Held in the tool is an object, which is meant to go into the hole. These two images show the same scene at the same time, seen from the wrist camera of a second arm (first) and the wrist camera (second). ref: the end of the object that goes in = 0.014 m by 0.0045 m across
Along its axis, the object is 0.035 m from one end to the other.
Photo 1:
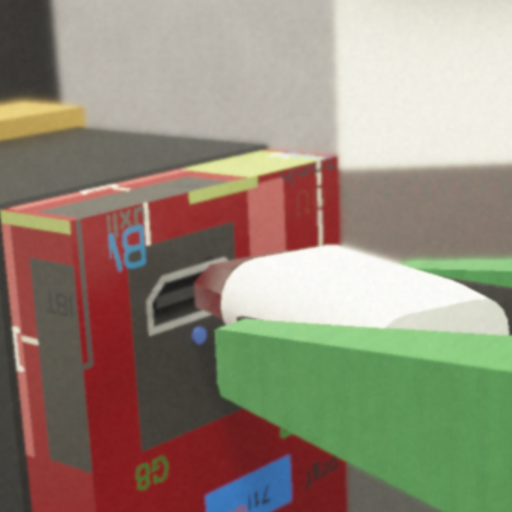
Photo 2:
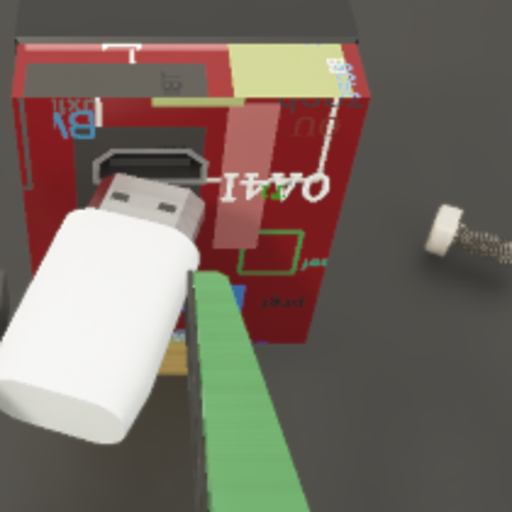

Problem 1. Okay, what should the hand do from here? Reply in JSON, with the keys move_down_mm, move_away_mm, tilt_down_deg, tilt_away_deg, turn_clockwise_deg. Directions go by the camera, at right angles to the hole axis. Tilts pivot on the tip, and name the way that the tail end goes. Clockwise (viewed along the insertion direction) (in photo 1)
{"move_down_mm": 3.0, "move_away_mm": 0.9, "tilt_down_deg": -6, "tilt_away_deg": 18, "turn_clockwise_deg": 0}
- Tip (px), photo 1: [248, 276]
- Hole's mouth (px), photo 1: [195, 293]
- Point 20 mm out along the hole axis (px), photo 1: [330, 318]
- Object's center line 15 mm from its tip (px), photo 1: [320, 303]
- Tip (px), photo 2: [153, 192]
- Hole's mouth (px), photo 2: [150, 166]
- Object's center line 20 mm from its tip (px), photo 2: [102, 306]
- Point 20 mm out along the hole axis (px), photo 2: [153, 276]
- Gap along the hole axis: 8.3 mm
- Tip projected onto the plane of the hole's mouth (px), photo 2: [152, 149]
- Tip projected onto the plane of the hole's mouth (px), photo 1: [194, 267]
